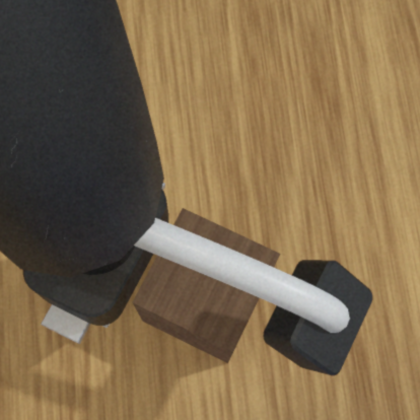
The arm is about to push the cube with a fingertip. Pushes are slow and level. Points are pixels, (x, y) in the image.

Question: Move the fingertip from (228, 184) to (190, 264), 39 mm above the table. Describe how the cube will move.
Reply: It slides, and turns counterclockwise by about 10° (seen from above).
